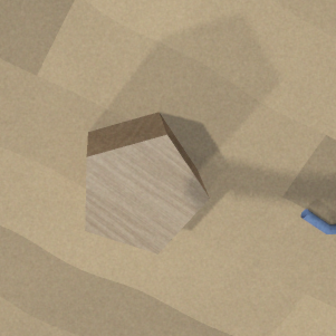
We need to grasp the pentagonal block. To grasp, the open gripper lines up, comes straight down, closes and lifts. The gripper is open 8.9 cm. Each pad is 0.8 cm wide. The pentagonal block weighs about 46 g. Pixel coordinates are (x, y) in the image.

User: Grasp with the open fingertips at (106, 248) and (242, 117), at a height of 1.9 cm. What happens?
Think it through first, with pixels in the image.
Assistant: Way in: clear.
The fingers overlap it by 1.7 cm from their tips.
Width at the pads: 4.3 cm
Once gripped, the pads press on it about 20° from head-on.
Weight: about 46 g
Center of mass: (138, 181), 1.3 cm horizontally from the middle of where it's gripped
The pads can hold that.
Answer: It's held firmly, and lifts cleanly.
